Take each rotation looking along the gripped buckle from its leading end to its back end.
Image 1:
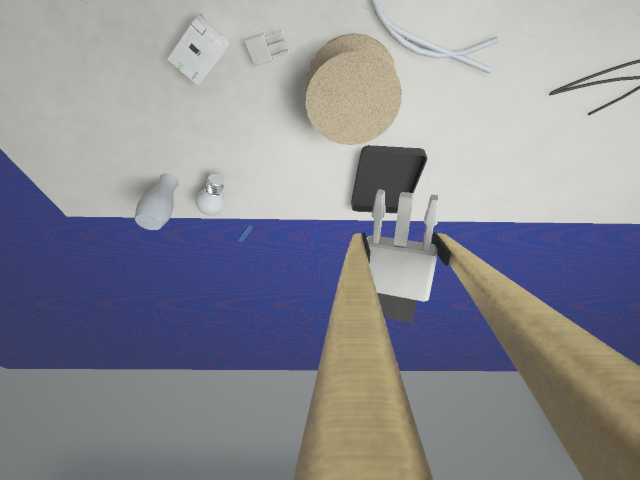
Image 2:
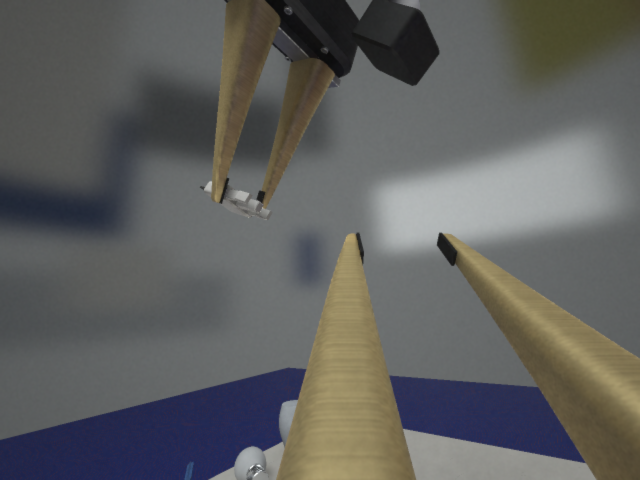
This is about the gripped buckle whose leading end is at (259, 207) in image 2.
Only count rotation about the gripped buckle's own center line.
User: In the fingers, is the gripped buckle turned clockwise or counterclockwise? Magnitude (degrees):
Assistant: Clockwise, 18°
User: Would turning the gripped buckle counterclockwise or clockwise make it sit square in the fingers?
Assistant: Counterclockwise
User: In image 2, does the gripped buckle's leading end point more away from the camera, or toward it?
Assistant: Toward
